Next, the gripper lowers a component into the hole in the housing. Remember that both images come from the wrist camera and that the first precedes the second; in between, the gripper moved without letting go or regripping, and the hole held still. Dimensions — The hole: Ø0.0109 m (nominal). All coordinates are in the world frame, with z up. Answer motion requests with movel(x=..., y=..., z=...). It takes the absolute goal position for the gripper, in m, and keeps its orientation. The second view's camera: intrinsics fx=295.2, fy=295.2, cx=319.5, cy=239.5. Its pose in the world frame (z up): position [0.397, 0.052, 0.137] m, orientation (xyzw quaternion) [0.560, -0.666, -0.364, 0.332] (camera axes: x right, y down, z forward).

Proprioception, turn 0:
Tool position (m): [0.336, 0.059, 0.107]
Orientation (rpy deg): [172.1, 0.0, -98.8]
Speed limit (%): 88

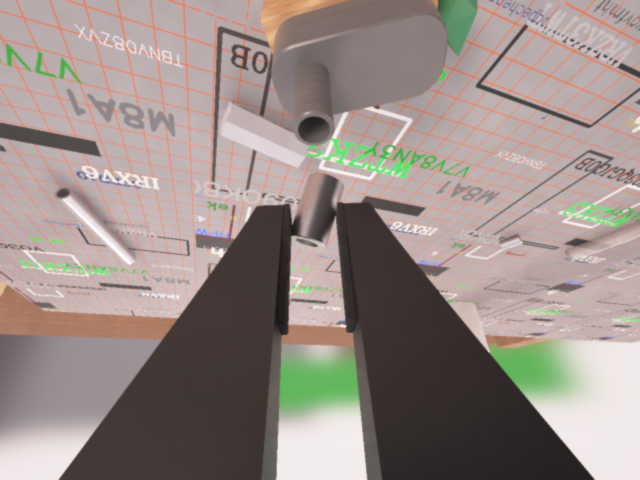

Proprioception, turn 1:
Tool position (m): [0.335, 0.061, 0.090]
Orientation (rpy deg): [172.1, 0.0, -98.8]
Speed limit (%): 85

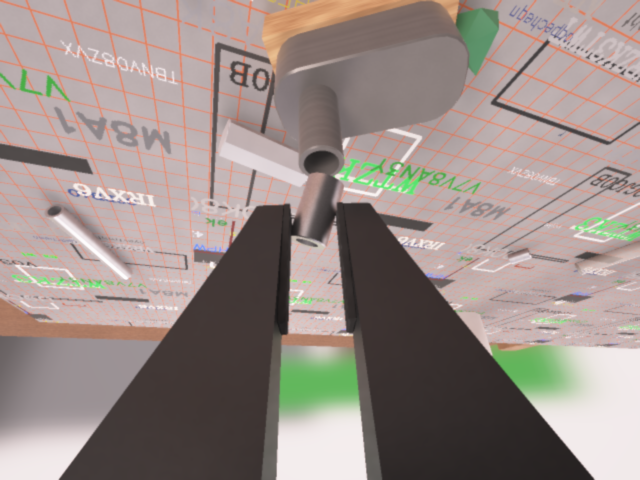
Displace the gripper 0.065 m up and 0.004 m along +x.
movel(x=0.339, y=0.061, z=0.155)
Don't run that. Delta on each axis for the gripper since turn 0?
[-0.001, 0.002, -0.017]
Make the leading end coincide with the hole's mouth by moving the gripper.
movel(x=0.332, y=0.062, z=0.080)
